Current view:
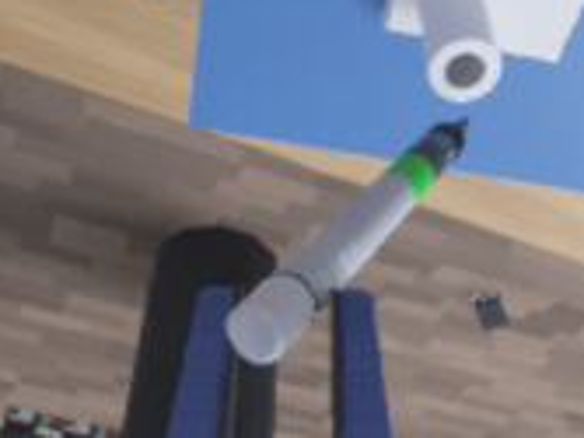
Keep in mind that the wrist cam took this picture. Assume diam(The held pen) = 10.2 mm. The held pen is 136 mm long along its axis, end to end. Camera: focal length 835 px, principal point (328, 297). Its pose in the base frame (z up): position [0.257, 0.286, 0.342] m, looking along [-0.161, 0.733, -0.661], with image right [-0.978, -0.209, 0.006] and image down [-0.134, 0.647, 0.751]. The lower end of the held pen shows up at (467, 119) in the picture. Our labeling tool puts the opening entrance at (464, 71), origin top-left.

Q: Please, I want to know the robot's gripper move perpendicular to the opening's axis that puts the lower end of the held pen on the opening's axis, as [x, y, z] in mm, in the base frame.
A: [5.9, -14.7, 0.0]

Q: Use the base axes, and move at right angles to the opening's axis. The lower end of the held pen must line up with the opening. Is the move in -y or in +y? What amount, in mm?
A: 15 mm -y

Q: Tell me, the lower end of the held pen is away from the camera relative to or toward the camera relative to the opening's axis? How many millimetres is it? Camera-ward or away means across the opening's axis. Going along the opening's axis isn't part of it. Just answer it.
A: 16 mm away

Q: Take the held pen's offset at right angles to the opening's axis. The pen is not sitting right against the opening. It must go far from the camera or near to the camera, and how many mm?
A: Near to the camera, by 16 mm.

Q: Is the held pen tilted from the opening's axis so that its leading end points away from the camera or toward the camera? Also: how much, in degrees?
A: 26.7 deg away

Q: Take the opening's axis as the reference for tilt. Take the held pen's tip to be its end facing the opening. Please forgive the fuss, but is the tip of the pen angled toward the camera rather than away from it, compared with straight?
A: No

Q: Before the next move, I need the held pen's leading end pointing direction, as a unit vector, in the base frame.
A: [-0.45, 0.25, -0.86]

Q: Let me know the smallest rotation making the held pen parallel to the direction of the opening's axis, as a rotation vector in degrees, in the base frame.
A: [-15, -27, 0]

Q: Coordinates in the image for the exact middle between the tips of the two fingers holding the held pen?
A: (286, 299)

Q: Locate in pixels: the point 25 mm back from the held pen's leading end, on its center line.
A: (444, 142)

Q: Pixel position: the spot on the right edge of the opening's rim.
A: (485, 66)

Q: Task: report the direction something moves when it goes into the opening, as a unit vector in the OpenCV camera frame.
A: [-0.01, -0.75, 0.66]

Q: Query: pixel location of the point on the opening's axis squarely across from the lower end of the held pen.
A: (464, 72)

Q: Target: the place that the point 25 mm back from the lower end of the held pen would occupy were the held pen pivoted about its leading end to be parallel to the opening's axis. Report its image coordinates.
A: (478, 175)
